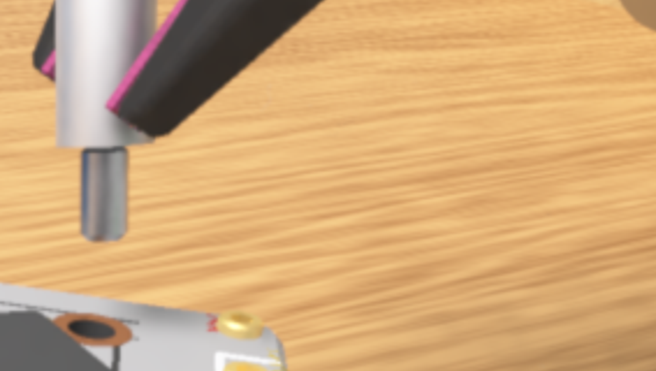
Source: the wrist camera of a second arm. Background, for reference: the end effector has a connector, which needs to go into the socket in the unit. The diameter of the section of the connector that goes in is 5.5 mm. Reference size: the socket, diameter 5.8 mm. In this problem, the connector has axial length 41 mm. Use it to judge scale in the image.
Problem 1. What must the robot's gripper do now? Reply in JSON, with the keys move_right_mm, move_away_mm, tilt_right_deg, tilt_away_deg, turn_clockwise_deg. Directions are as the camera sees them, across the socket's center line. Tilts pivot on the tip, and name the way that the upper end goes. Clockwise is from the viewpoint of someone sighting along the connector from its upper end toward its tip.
{"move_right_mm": 0.5, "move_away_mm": 0.4, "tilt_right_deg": 10, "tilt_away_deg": -13, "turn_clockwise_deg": 0}
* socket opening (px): [91, 329]
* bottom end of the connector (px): [103, 240]
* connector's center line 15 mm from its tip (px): [105, 108]
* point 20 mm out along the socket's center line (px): [121, 171]
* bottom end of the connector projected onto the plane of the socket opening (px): [86, 330]
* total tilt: 16°
